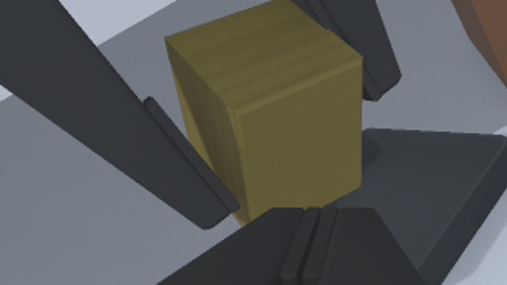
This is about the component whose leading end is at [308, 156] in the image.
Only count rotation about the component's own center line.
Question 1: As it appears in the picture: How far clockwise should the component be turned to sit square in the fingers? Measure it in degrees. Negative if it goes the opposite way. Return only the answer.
-18

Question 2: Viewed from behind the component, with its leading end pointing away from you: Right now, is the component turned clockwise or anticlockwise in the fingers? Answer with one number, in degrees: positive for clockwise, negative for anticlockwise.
-18

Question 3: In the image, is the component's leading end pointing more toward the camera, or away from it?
Toward

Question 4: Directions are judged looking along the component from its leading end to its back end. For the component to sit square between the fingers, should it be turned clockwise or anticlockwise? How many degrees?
18° anticlockwise

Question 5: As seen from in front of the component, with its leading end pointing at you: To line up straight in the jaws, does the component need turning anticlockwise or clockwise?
Anticlockwise
